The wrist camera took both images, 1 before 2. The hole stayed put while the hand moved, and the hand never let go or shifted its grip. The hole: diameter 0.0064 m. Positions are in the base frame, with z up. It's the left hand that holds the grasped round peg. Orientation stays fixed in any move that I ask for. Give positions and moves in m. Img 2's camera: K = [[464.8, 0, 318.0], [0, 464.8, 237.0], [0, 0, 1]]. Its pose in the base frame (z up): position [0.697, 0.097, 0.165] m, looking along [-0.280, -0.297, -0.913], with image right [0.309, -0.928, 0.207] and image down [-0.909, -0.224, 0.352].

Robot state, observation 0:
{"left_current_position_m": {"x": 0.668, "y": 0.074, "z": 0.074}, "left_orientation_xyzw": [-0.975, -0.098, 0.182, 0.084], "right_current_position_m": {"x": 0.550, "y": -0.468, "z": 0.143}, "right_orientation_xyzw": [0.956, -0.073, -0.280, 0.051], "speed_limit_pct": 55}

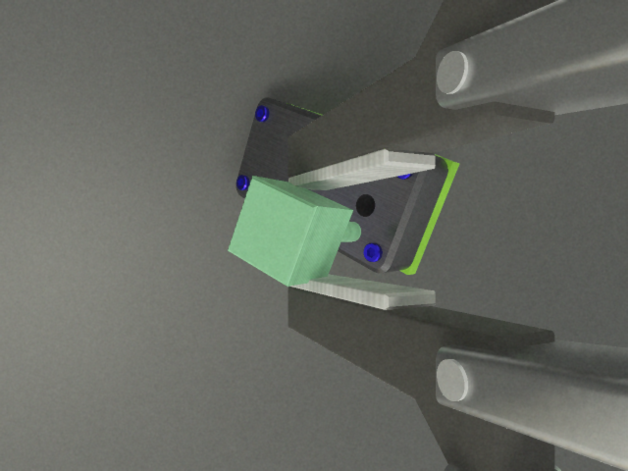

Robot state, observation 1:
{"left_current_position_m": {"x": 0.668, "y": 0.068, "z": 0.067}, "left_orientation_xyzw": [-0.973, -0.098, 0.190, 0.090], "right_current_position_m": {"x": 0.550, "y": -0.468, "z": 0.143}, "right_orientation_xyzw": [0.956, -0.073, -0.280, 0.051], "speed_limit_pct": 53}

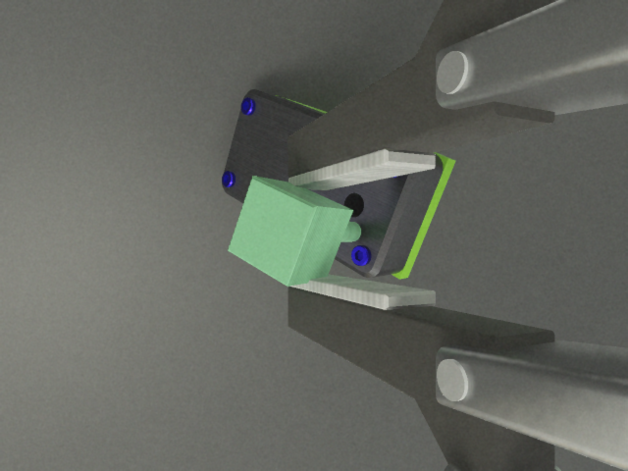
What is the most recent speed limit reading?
53%

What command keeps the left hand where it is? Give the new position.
{"x": 0.668, "y": 0.068, "z": 0.067}
